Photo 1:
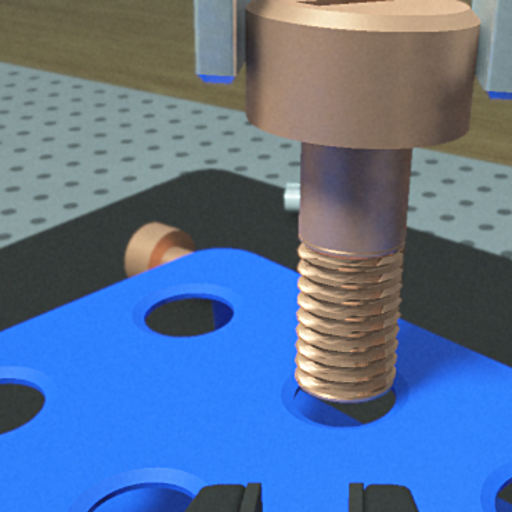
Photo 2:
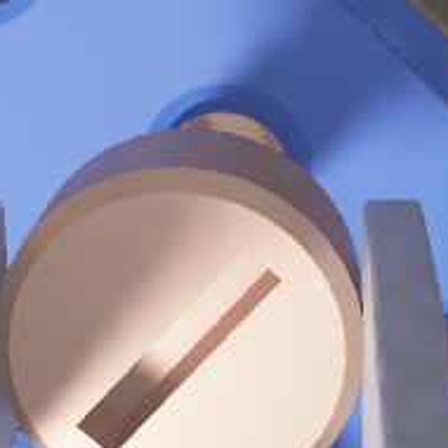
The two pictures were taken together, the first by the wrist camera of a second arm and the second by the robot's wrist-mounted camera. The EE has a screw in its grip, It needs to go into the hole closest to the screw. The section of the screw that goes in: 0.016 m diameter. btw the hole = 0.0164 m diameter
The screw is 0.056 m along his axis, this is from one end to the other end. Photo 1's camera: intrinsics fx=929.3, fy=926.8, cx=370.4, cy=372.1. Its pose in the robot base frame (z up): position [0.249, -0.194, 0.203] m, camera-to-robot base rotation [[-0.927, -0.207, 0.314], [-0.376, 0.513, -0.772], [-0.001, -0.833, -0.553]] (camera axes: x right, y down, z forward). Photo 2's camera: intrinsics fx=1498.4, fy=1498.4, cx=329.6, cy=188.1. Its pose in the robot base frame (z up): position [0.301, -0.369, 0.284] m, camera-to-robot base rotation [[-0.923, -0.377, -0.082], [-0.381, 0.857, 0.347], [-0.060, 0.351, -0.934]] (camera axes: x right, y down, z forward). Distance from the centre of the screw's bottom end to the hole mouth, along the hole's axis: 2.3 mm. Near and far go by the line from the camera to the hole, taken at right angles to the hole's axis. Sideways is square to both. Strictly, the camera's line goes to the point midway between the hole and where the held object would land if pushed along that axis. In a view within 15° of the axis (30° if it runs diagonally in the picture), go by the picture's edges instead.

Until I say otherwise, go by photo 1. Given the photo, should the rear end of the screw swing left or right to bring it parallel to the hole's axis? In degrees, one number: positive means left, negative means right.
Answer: 4
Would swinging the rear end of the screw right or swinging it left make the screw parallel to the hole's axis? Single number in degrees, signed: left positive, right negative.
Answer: 4
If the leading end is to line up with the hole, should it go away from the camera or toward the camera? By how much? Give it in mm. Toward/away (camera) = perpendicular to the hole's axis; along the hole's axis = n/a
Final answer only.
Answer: 0.2 mm away
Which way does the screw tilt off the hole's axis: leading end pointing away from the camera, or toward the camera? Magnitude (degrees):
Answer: 5 deg toward
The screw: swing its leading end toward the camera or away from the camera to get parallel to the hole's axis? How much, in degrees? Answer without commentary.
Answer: 5 deg away
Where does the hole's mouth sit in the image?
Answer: (345, 391)
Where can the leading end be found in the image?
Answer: (344, 380)
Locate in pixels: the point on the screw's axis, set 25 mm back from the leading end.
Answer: (352, 229)
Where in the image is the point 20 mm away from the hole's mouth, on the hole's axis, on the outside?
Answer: (342, 279)
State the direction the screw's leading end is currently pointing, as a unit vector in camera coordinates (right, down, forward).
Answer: [-0.06, 0.88, 0.47]
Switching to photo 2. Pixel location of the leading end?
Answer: (224, 174)
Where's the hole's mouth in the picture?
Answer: (226, 166)
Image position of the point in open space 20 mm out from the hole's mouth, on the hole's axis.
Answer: (203, 230)
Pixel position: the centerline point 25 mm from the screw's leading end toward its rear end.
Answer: (207, 238)
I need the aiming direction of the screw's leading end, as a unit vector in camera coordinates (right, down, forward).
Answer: [0.00, -0.27, 0.96]
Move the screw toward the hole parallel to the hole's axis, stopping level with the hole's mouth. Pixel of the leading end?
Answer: (227, 168)
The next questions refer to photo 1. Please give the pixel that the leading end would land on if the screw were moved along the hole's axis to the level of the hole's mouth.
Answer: (345, 392)
